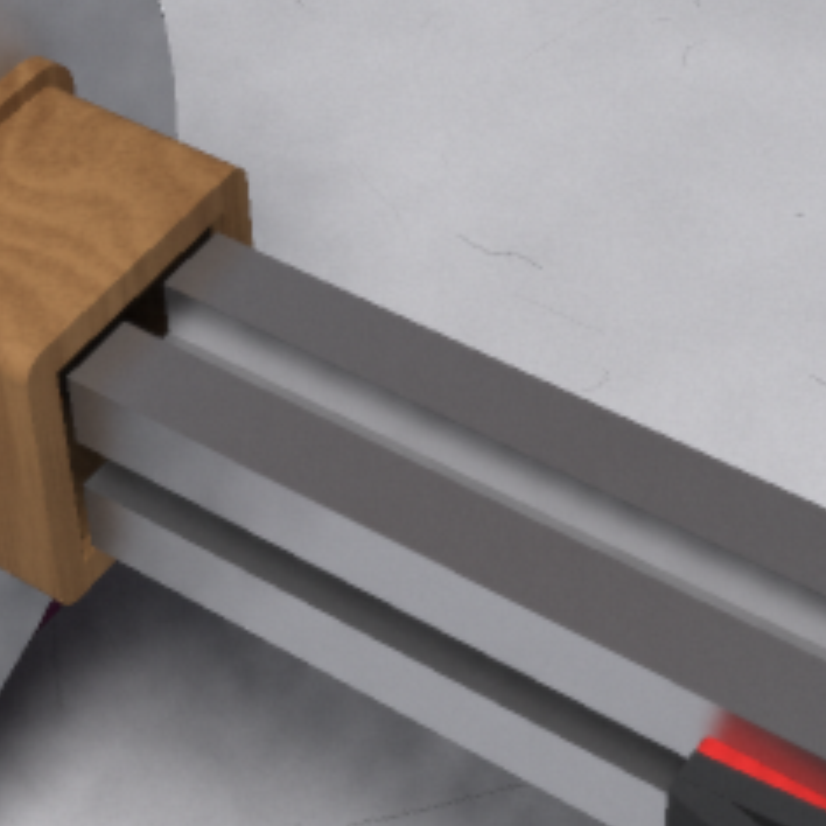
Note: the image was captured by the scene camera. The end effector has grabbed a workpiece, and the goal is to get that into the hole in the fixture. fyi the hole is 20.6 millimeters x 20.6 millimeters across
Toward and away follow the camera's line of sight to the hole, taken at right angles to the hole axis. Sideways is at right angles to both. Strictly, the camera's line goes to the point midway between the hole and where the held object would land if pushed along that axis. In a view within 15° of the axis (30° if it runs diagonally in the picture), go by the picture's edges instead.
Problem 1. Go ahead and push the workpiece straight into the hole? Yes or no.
Yes. It's lined up and straight, so guide it straight in.
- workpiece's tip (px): (154, 388)
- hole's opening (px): (155, 385)
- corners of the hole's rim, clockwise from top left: (64, 373), (218, 225), (235, 395), (90, 547)
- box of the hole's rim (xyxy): [64, 225, 235, 547]
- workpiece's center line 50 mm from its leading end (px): (673, 645)
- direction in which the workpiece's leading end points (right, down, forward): [-0.82, -0.29, 0.49]
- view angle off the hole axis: 61°
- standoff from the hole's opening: 0.2 mm
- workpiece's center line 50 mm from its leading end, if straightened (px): (673, 646)
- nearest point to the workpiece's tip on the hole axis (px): (156, 386)
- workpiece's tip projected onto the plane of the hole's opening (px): (153, 387)
